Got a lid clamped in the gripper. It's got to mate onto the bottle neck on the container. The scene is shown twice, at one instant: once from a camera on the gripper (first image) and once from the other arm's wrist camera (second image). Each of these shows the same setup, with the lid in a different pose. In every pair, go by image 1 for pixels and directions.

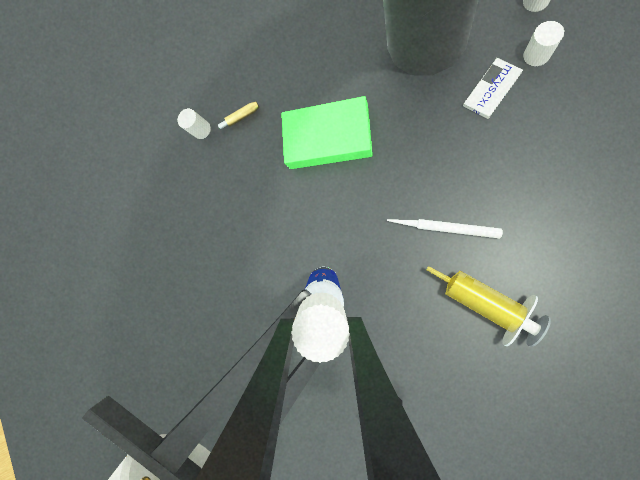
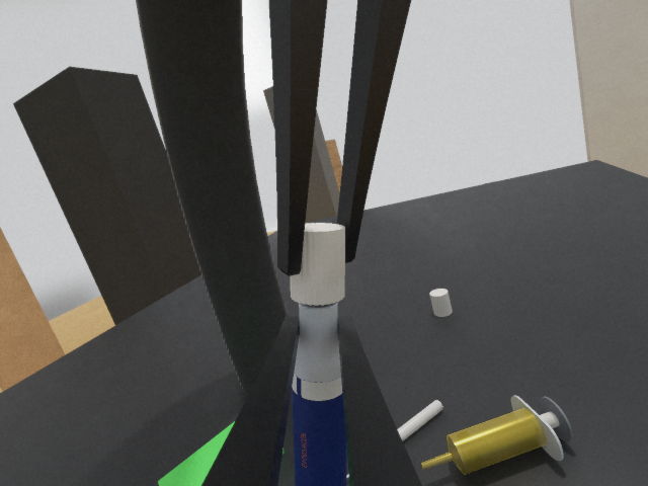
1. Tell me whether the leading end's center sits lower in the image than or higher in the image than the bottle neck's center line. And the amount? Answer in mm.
higher, 0.1 mm
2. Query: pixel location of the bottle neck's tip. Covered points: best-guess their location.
x=321, y=315
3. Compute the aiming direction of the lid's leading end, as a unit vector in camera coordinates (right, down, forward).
[0.02, -0.02, 1.00]

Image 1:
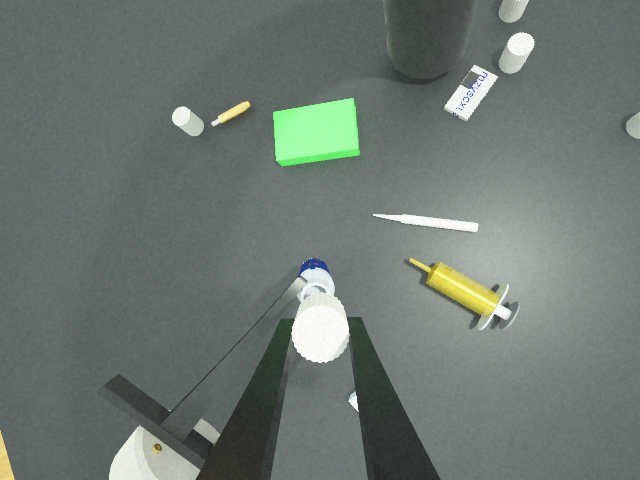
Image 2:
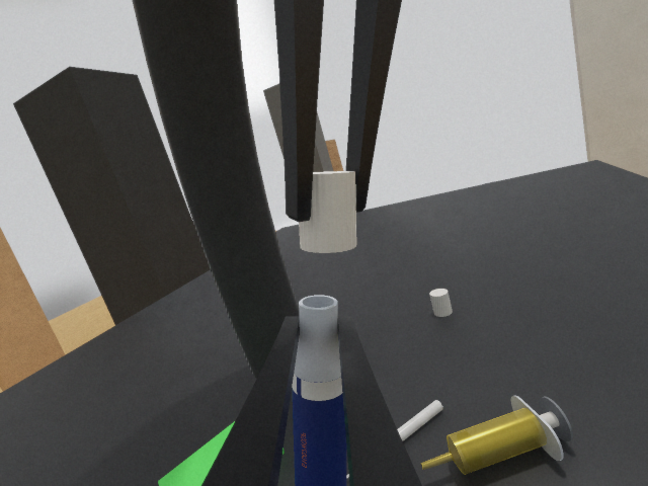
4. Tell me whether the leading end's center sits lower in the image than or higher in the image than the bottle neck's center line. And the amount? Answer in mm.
lower, 3.9 mm
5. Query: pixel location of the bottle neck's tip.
x=315, y=297
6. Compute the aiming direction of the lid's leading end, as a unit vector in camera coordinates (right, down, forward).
[0.02, -0.03, 1.00]

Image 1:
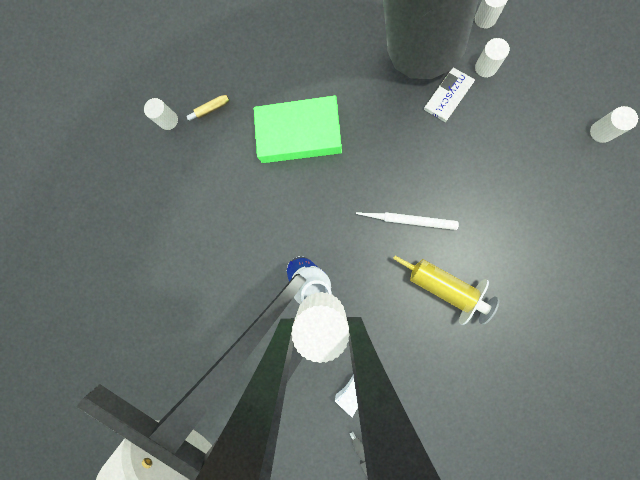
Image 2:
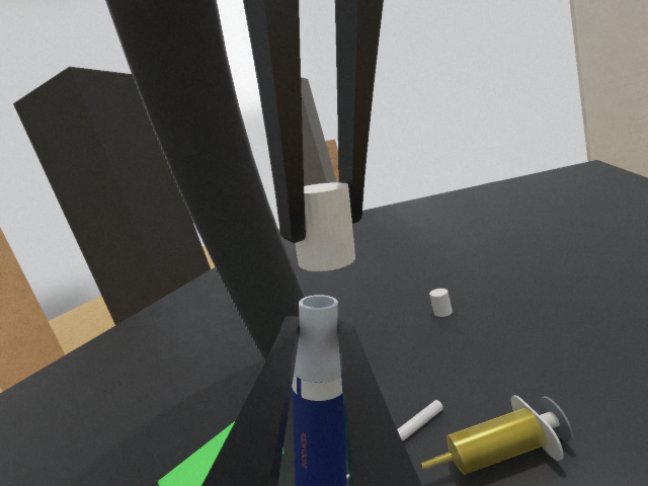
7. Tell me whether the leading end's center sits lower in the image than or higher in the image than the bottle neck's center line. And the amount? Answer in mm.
lower, 5.7 mm
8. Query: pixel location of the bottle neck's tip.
x=316, y=295
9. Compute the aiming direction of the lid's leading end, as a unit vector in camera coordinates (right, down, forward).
[0.02, -0.03, 1.00]
